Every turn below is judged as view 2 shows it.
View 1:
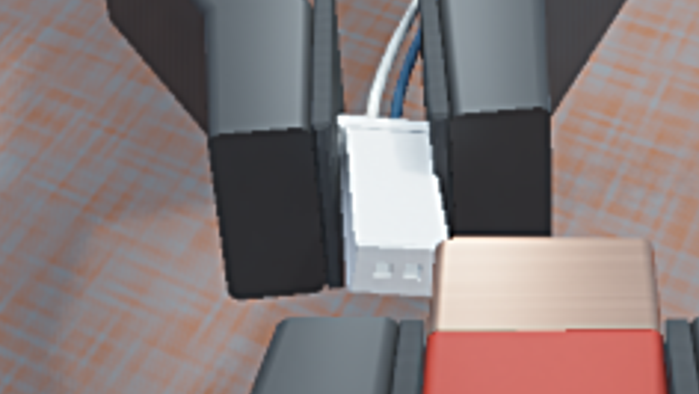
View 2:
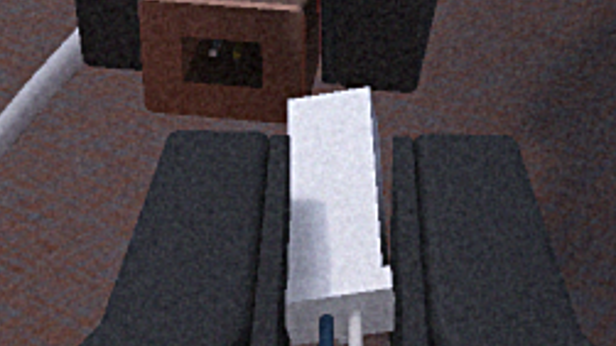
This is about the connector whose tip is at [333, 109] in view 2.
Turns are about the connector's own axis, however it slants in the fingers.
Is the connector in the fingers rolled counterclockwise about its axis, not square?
yes
